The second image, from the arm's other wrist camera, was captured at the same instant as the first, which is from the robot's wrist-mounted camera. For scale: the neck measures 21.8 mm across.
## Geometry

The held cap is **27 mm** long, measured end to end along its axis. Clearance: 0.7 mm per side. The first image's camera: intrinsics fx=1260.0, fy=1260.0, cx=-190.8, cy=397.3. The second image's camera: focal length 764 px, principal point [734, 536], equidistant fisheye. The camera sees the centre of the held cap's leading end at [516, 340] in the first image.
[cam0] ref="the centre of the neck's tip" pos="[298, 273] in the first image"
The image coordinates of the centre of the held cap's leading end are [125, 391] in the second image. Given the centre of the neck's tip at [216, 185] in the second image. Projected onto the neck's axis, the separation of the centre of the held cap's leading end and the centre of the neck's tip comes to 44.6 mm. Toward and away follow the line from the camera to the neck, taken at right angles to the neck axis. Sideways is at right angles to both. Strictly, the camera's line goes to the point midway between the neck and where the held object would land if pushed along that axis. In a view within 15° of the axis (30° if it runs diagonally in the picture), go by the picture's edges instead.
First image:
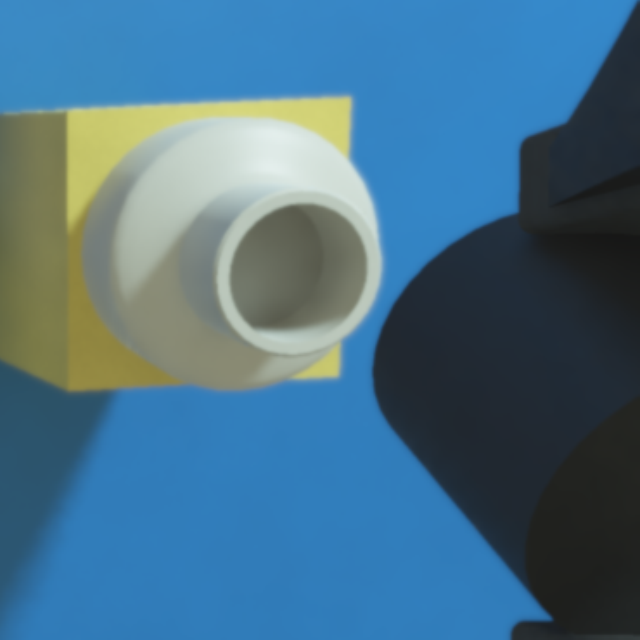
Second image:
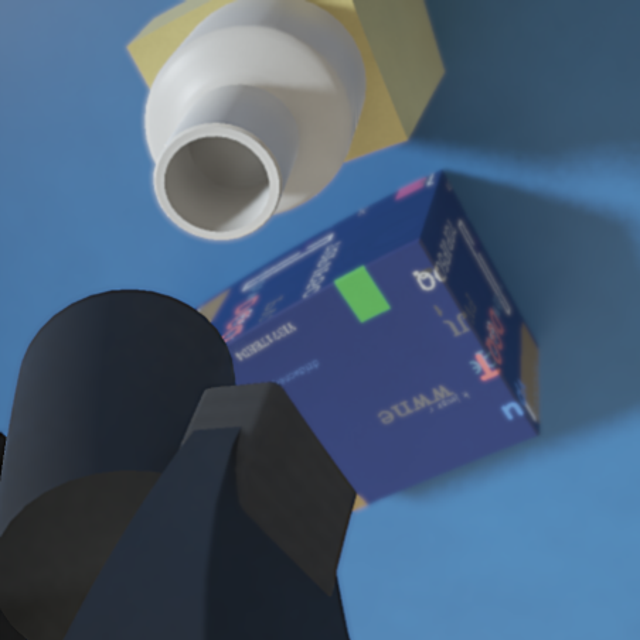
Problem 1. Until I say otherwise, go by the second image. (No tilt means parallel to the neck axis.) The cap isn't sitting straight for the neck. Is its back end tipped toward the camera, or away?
Toward
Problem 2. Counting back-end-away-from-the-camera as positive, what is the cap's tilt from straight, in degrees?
-14 degrees
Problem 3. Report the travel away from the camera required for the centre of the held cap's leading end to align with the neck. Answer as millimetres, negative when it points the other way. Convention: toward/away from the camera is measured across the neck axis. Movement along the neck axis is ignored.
1.9
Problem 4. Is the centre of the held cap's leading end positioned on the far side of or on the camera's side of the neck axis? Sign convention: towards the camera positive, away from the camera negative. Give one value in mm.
1.9
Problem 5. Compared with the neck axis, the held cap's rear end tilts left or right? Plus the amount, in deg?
Right, 11°
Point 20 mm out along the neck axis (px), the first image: [372, 294]
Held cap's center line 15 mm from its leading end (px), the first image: [611, 424]
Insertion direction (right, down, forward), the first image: [-0.03, -0.21, 0.98]
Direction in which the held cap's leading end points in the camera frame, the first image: [-0.04, -0.51, 0.86]
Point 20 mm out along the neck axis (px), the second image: [179, 266]
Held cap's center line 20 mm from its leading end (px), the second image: [125, 522]
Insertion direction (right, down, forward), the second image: [-0.22, -0.85, 0.48]
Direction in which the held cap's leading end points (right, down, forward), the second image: [-0.51, -0.74, 0.44]
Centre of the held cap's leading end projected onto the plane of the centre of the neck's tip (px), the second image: [215, 174]
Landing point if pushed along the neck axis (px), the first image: [312, 280]
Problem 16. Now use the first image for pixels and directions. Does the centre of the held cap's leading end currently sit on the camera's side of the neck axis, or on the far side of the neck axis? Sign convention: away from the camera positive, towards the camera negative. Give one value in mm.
2.1
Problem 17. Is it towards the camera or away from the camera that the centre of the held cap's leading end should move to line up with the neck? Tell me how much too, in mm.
Towards, 2.1 mm
